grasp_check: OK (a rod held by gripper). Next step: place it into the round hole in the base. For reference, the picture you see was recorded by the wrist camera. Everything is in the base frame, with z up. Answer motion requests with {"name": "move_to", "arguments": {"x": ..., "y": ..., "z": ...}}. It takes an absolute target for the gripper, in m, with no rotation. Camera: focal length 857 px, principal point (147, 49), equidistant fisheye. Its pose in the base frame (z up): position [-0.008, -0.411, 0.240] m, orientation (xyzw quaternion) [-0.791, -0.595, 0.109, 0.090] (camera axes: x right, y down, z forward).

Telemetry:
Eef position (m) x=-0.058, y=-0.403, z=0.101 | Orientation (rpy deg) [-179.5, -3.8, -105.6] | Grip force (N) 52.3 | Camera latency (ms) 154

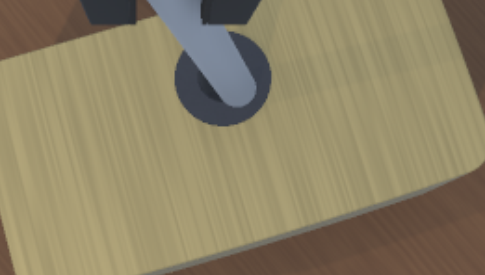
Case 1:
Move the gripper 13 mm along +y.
{"name": "move_to", "arguments": {"x": -0.058, "y": -0.390, "z": 0.101}}
